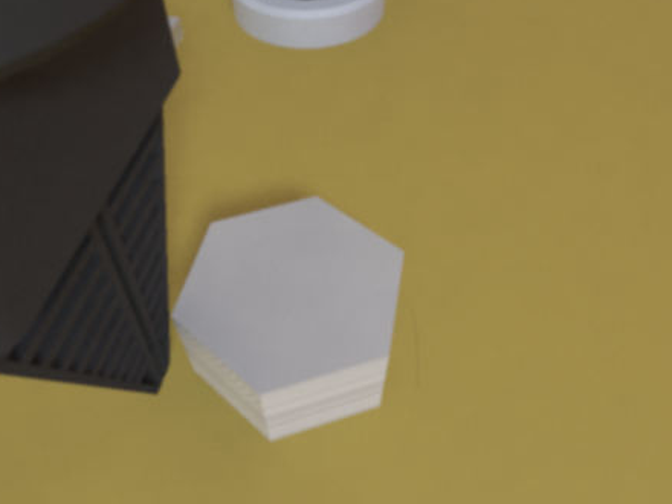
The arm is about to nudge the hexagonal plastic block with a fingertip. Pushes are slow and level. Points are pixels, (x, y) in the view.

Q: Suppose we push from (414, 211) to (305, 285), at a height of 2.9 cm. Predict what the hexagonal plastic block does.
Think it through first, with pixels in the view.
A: In the view, it goes mostly left.
The center of mass is at (294, 313). Projected to the push's height, it's at (292, 294).
The push's line passes through the center of mass.
Pushing left, through the center of mass, slides it with almost no turn.
Answer: It slides along with almost no turn.
